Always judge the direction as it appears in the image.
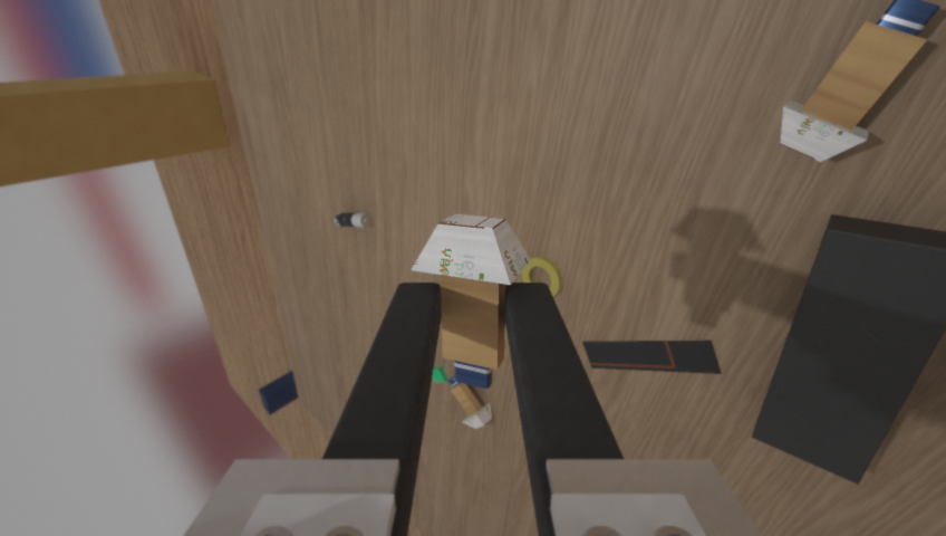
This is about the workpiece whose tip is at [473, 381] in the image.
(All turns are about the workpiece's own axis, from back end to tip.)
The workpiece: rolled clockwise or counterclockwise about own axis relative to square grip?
clockwise
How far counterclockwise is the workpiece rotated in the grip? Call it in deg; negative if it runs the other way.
-22
